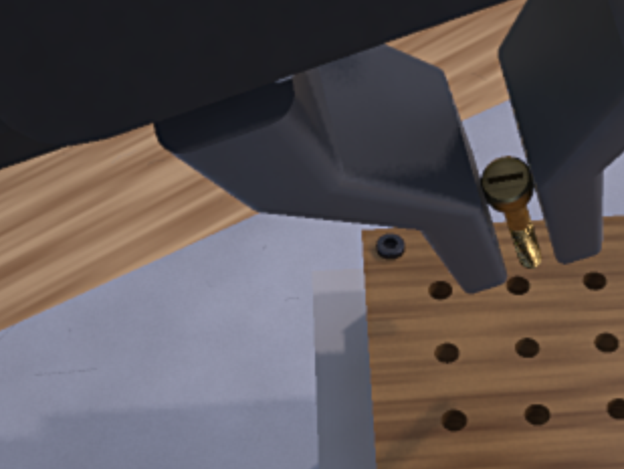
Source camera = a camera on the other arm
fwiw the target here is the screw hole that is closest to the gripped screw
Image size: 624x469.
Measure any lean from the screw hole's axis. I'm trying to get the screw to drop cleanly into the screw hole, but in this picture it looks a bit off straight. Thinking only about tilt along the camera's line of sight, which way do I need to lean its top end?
Away from the camera

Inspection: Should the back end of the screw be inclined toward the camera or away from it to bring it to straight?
The back end should be inclined 18° away from the camera.

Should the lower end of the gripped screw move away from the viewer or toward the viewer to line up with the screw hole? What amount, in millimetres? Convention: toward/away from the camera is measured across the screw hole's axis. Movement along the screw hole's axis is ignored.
Toward, 2.5 mm

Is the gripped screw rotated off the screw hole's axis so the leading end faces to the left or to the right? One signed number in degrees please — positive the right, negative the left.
10

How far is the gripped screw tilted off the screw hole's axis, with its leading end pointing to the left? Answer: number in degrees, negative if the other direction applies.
-10
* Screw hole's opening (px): [527, 347]
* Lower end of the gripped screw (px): [530, 258]
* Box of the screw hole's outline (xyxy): [514, 337, 539, 358]
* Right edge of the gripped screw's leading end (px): [542, 259]
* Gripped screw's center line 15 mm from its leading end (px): [517, 217]
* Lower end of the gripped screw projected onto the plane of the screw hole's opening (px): [523, 336]
